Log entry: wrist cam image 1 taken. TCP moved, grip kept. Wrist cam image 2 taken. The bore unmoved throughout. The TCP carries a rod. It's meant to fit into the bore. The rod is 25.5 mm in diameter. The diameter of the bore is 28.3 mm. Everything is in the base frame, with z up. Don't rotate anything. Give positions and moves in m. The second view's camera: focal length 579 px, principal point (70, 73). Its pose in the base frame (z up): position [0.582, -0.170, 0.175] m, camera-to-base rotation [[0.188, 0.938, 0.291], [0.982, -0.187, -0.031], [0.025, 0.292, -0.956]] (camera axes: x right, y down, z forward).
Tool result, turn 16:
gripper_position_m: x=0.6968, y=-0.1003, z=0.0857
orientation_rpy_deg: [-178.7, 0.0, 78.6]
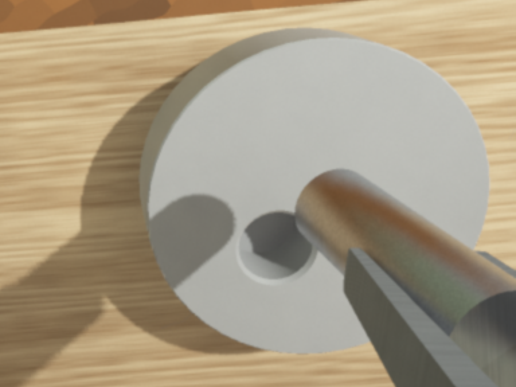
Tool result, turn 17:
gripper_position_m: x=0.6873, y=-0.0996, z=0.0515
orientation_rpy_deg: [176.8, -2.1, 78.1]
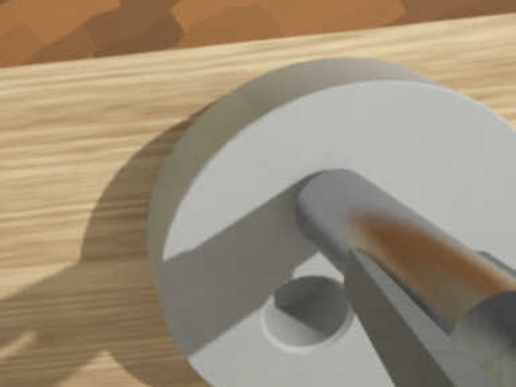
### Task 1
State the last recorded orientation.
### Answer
[176.8, -2.1, 78.1]

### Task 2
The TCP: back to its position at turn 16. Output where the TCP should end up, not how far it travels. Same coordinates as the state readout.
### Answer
x=0.6968, y=-0.1003, z=0.0857

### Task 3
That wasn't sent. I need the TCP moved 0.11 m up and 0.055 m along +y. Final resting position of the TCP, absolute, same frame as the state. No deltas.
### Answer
x=0.6873, y=-0.0446, z=0.1615
